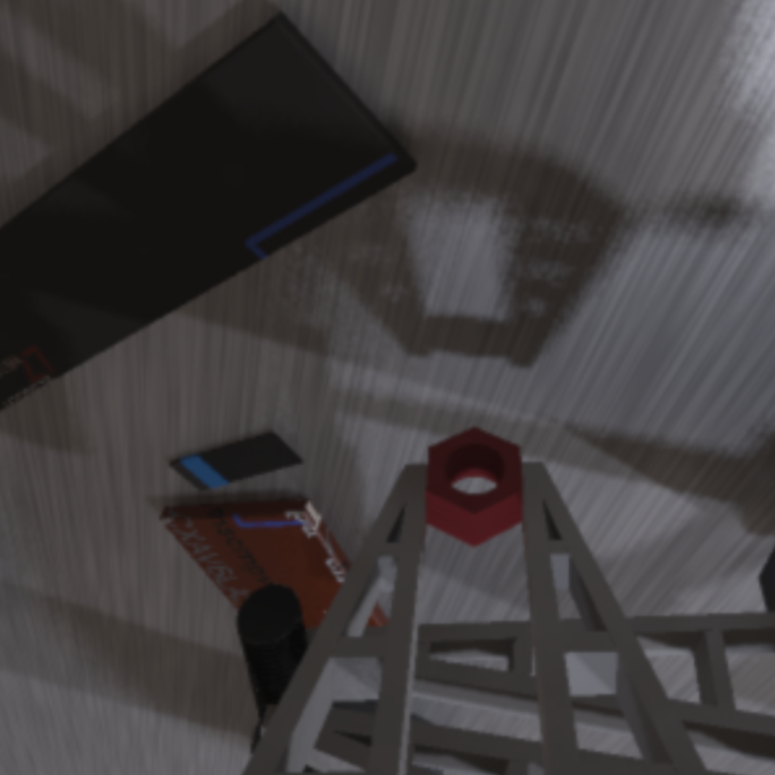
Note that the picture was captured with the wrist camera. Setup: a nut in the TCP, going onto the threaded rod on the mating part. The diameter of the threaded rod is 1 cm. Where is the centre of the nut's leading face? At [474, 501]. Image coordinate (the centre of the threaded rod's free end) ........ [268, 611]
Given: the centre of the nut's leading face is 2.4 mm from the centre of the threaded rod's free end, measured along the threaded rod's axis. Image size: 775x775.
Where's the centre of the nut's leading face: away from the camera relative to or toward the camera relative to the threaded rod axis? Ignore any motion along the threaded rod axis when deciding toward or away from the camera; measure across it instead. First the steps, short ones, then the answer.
Leading end at [474, 501], threaded rod at [268, 611]
Gap along the axis ≈ 2.4 mm
Pushed straight on, it lands at [474, 510]
Its miss has a component of 62.1 px away from the camera
Scale that way ≈ 5.39 px/mm
Offset = 62.1 / 5.39 = 11.5 mm
=> Away
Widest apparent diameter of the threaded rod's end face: 69 px
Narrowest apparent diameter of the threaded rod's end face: 54 px
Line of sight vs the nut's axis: 39 deg
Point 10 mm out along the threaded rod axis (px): [259, 571]
